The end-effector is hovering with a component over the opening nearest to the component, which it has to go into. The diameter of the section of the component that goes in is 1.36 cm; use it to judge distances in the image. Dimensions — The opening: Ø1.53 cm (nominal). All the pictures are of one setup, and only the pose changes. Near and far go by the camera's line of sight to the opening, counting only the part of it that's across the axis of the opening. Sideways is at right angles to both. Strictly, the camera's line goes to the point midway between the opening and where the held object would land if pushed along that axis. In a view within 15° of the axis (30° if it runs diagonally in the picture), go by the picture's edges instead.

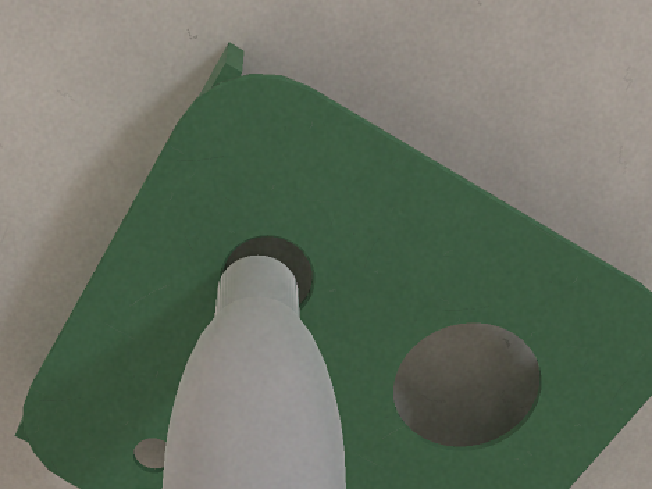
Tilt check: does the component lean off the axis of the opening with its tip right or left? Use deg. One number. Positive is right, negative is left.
0
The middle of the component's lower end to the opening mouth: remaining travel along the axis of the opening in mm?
1.4 mm

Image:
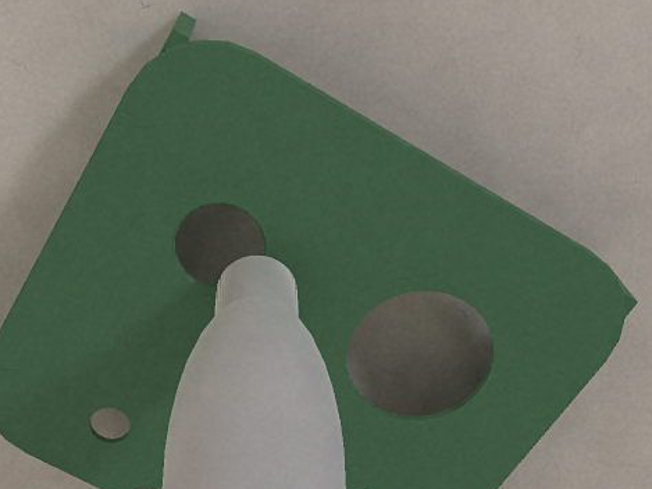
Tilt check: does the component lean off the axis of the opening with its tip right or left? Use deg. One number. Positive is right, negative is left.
0
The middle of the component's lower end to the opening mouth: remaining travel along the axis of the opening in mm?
4.3 mm

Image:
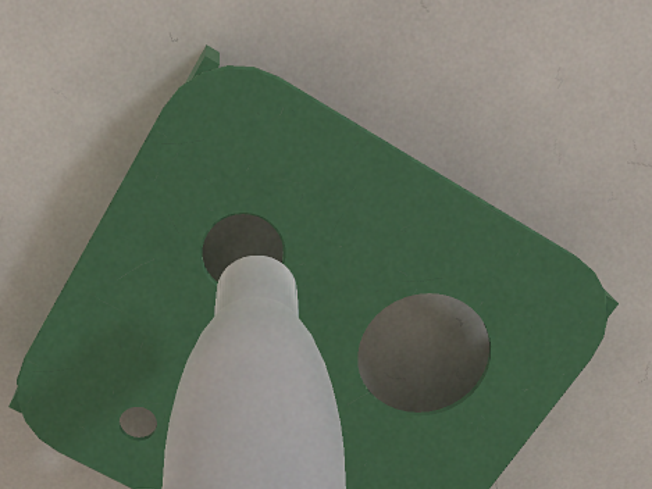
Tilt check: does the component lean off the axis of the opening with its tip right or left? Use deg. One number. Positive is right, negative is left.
2
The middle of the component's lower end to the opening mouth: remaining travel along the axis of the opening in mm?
20.4 mm

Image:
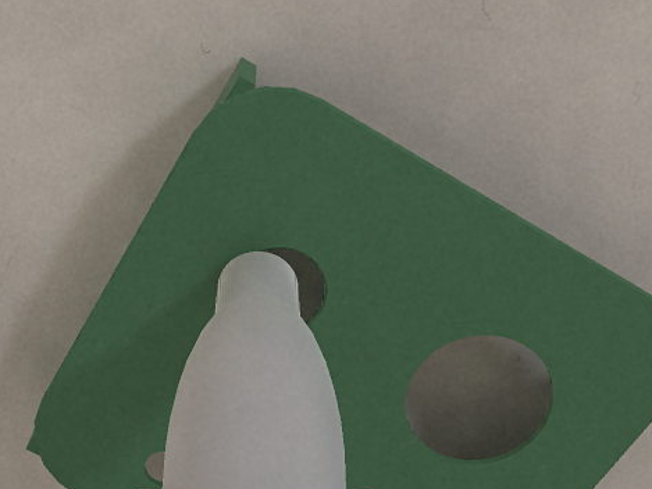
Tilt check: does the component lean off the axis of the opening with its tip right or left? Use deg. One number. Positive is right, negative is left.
0
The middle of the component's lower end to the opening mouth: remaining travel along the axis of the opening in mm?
1.2 mm

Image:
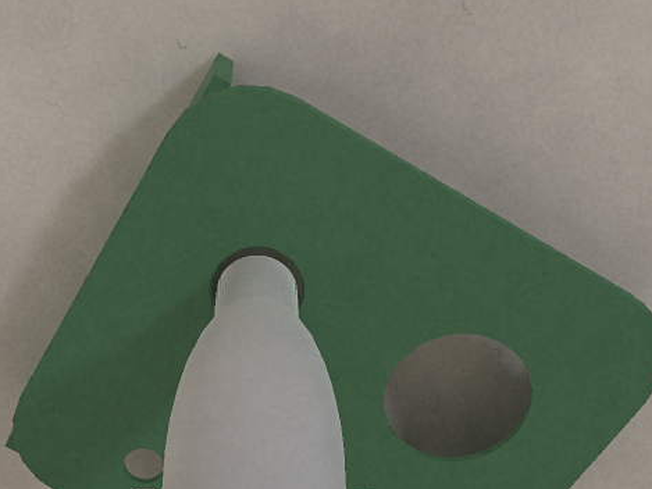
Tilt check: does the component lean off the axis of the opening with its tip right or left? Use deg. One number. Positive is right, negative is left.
0
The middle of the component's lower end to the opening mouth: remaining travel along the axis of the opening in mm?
0.1 mm

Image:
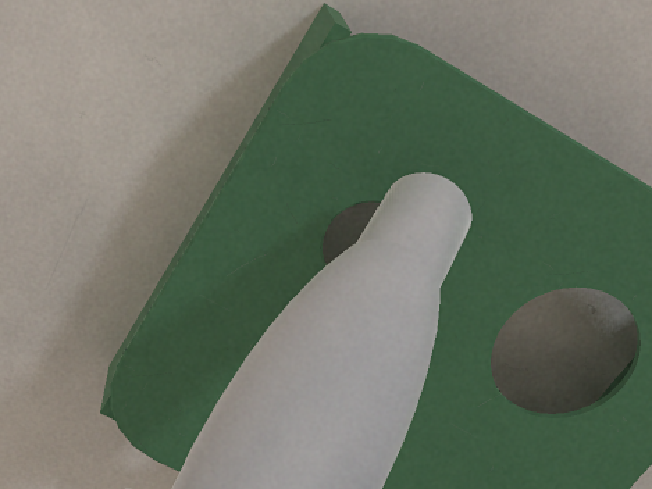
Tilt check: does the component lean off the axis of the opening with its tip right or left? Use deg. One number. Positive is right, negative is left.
31
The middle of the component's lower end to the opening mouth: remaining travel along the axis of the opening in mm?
9.3 mm

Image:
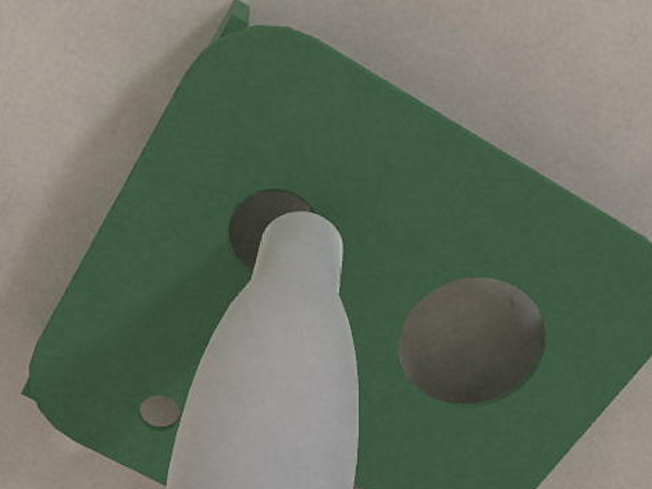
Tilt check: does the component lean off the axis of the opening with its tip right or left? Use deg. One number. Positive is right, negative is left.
7
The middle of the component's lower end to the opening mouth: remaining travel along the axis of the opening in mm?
6.7 mm

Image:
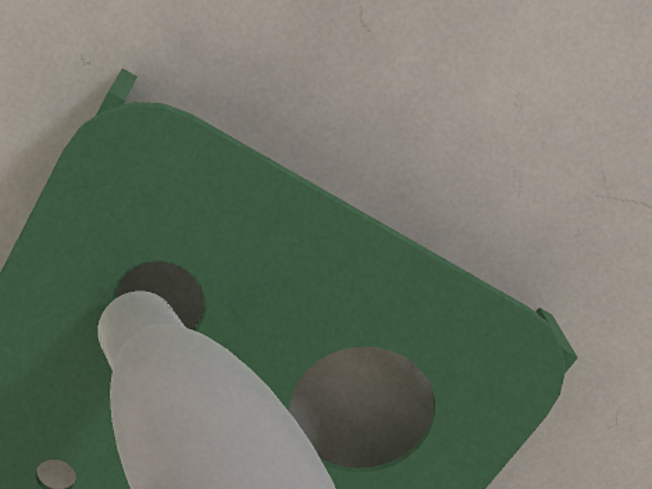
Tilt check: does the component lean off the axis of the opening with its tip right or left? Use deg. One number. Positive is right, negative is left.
-16
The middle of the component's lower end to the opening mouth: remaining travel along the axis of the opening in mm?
3.4 mm
